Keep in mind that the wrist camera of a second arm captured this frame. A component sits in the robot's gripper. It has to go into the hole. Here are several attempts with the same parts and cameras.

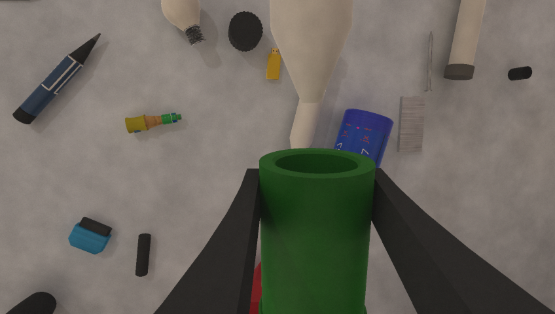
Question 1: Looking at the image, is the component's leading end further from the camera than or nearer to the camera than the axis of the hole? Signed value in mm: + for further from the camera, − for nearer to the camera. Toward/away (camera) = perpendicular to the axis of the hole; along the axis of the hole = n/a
-0.6

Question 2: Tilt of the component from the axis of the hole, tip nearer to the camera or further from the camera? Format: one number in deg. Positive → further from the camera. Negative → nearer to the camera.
+1

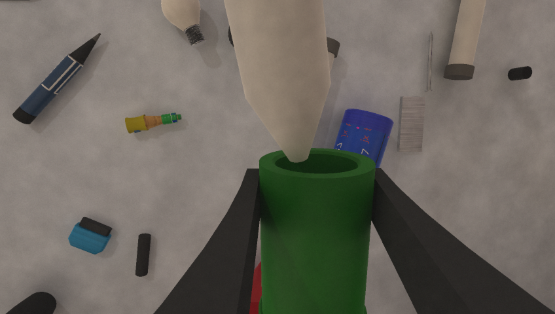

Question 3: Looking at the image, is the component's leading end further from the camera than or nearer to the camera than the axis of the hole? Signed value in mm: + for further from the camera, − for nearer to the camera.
-7.9

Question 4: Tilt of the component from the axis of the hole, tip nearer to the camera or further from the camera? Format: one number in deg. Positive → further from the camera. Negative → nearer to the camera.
+12
